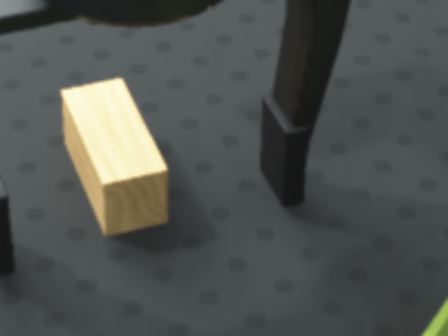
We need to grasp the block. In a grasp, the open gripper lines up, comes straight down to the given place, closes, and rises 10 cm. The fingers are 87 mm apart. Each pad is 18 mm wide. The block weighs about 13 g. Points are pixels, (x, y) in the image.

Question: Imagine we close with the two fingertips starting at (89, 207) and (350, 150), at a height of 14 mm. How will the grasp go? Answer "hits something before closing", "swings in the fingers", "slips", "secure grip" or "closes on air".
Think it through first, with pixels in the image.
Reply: Way in: clear.
The fingers overlap it by 8 mm from their tips.
They meet a corner or a slope.
That's too steep for friction to hold.
Answer: slips
